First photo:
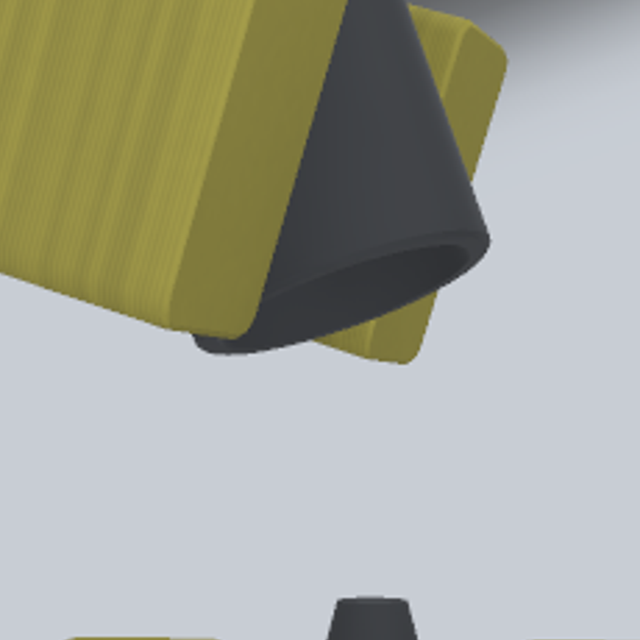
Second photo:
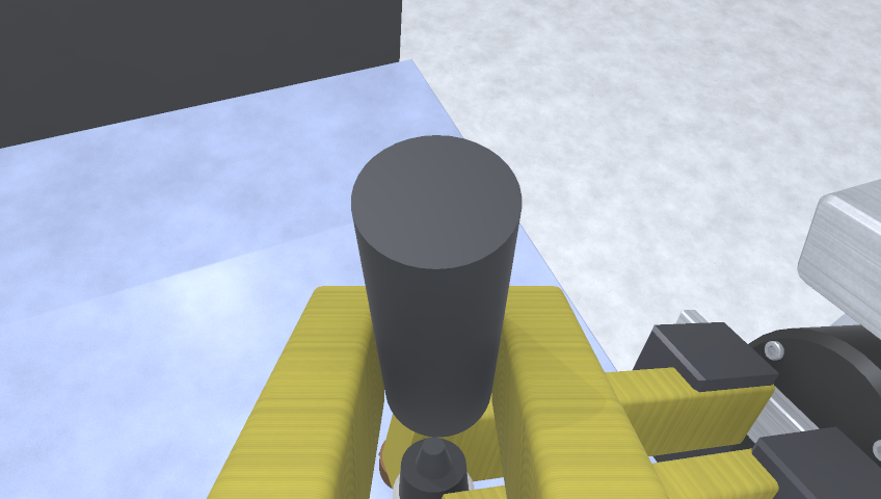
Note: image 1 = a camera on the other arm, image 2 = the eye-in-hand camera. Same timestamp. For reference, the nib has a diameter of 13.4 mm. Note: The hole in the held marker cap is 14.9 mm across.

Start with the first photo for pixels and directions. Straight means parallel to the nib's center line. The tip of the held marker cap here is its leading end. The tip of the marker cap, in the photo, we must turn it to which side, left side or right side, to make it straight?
left
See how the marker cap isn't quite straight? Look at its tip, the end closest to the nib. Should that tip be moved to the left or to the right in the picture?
Left
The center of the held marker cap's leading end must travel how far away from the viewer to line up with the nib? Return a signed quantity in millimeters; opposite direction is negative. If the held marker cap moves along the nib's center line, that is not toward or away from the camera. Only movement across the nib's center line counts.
0.4
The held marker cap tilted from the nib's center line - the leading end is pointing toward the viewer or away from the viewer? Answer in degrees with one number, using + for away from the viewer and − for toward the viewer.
-8
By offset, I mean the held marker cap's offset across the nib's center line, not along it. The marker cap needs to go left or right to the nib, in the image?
Right
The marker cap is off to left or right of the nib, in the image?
Left
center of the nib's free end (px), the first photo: x=372, y=600
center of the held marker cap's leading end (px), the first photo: x=345, y=299
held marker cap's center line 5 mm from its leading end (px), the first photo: x=316, y=215
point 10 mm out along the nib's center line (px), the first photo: x=373, y=423
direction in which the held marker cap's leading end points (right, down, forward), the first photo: [0.33, 0.94, -0.06]
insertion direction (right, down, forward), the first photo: [-0.01, 1.00, 0.07]
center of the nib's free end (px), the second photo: x=433, y=445
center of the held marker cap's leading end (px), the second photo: x=438, y=385
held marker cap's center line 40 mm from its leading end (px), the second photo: x=436, y=245
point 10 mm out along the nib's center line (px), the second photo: x=433, y=407
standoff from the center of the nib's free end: 16.9 mm
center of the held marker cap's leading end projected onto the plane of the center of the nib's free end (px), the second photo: x=438, y=452
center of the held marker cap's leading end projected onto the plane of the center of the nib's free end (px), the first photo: x=343, y=600
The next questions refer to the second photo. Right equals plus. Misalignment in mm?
0.9 mm
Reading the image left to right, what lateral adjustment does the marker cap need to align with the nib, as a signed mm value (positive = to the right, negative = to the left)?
-0.9 mm
